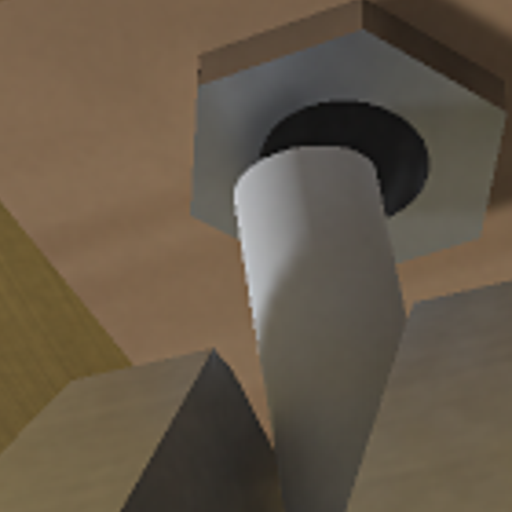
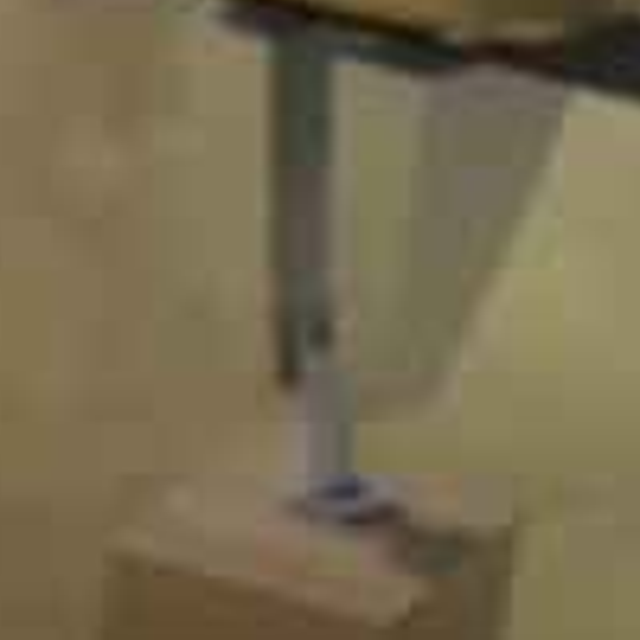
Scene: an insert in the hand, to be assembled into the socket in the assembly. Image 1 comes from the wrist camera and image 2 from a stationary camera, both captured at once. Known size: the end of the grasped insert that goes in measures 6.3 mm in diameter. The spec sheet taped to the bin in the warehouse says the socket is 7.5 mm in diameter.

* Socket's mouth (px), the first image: (344, 165)
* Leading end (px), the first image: (305, 187)
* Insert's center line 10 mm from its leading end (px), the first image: (343, 389)
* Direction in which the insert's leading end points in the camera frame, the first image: [-0.19, -0.84, 0.51]
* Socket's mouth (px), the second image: (334, 485)
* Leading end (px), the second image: (323, 473)
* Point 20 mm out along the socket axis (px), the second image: (351, 331)
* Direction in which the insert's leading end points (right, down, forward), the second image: [0.10, 0.82, 0.56]
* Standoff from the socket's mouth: 1.0 mm
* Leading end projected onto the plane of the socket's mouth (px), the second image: (322, 481)
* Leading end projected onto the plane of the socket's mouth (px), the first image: (306, 171)
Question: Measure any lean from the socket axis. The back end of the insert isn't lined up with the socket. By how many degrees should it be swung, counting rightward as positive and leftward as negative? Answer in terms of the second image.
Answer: +2°
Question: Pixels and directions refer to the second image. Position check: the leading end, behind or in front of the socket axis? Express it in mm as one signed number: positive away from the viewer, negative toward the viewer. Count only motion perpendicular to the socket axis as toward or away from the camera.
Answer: 0.9
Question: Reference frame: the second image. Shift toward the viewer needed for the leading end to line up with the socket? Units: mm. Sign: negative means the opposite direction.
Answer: 0.9
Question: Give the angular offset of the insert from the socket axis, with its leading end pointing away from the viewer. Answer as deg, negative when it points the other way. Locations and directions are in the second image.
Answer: 16
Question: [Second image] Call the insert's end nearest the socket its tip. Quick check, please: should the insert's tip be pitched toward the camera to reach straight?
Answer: Yes
